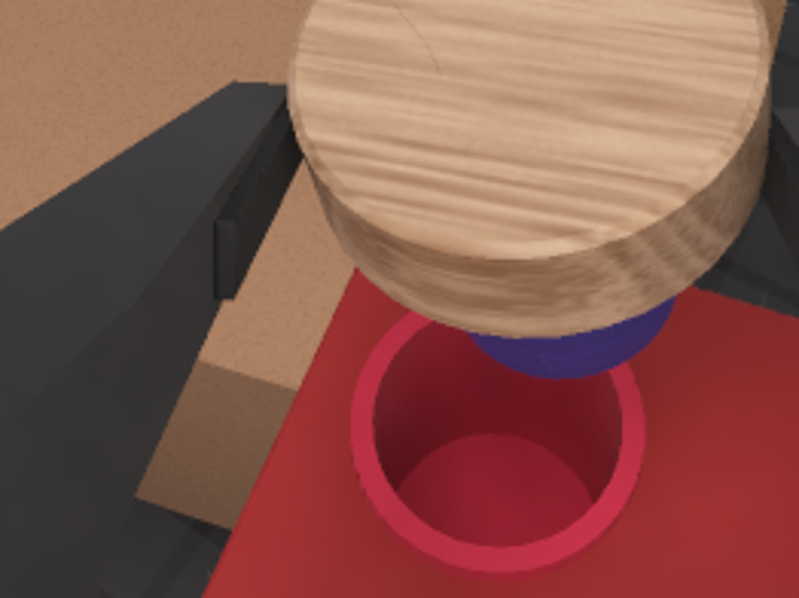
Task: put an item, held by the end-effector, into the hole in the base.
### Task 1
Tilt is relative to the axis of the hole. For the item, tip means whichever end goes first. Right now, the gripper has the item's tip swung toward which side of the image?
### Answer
Right
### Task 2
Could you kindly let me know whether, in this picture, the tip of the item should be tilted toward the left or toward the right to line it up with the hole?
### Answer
The tip should be tilted toward the left.
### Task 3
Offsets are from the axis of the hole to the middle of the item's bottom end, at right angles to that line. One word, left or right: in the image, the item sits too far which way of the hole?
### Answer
right
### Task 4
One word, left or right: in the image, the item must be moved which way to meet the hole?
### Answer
left
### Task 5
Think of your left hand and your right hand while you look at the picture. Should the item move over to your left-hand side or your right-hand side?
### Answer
It should move over to the left-hand side.
